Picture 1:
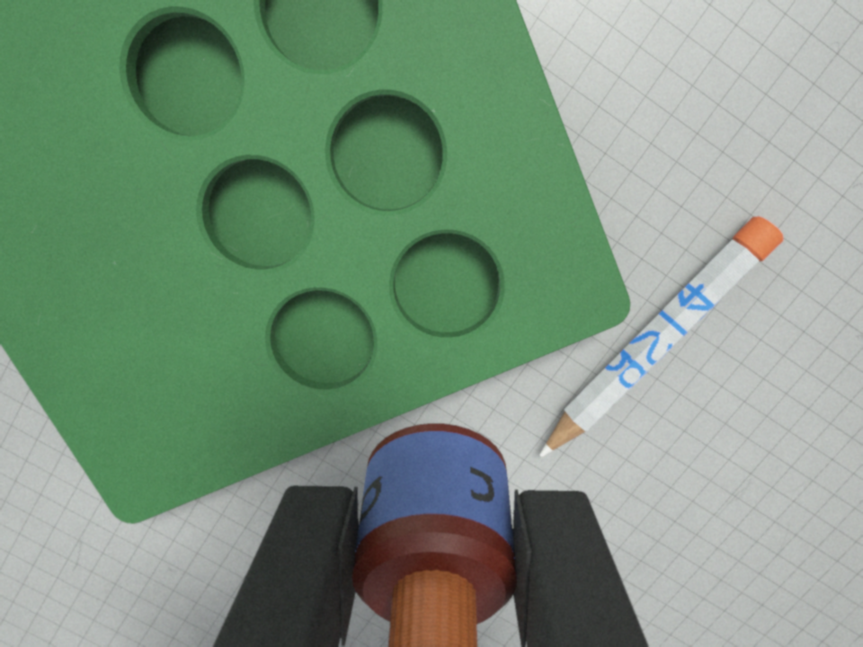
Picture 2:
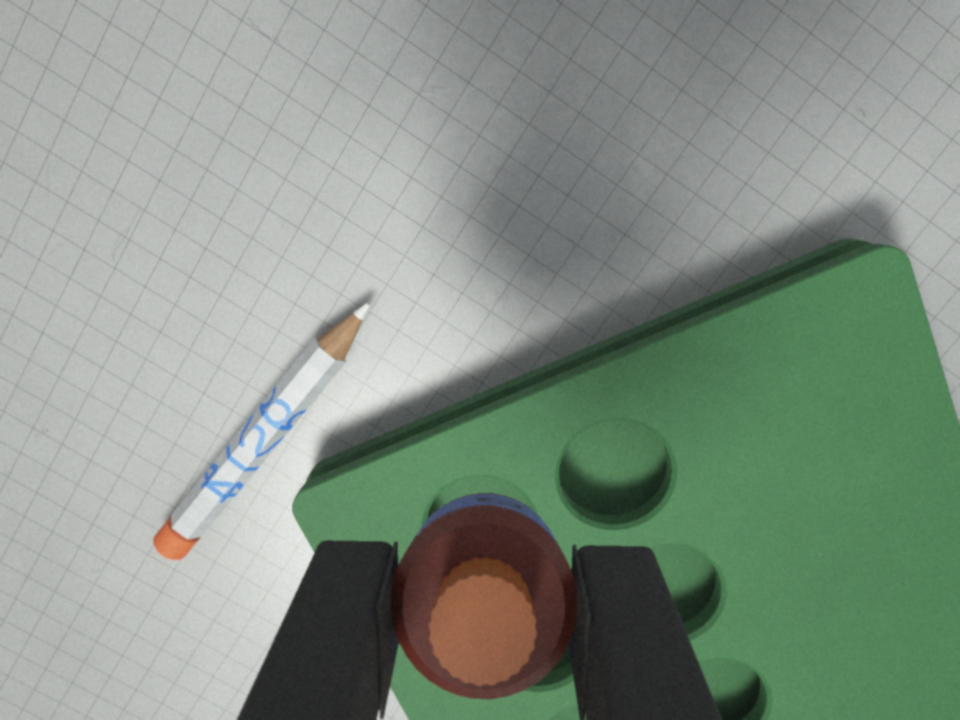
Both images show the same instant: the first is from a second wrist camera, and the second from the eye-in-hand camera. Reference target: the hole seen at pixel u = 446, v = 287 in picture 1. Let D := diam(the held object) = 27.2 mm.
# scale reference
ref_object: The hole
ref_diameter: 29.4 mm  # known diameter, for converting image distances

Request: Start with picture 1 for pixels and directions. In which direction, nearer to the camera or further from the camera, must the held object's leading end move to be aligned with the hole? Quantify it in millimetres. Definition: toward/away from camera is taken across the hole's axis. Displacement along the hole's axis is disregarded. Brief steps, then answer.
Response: Picture 1: leading end at (436,465), hole at (446,287)
Picture 2: leading end at (485,567), hole at (480,529)
Let g be the gap along the axis, d the offset away from picture 1's camera, and s the offset to the right in picture 1
s ≈ -1.8 mm
In picture 1 it looks 35.0 mm out along the axis: 0.22 g + 0.98 d + 0.02 s = 35.0
In picture 2 it looks 6.7 mm out along the axis: 0.47 g - 0.88 d + 0.03 s = 6.7
Solving: g = 57.2 mm, d = 22.9 mm
Answer: Nearer, 22.9 mm
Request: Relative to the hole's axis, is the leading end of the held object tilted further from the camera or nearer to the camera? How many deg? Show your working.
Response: If it were straight, the held object would be seen about 28° from end-on
It's seen about 49° from end-on
Its back end leans 49 - 28 = 21° further from the camera, so its leading end points nearer to the camera
Answer: Nearer, 21°
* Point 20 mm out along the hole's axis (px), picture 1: (446,305)
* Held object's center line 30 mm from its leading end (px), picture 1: (433,609)
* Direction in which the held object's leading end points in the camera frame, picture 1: [0.02, -0.59, 0.81]
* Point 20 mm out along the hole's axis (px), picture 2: (479,569)
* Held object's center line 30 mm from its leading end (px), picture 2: (483,610)
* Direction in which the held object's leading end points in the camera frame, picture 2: [0.02, 0.09, 1.00]
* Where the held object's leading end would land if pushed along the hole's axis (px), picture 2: (488,448)
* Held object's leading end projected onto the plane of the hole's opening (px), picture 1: (439,366)
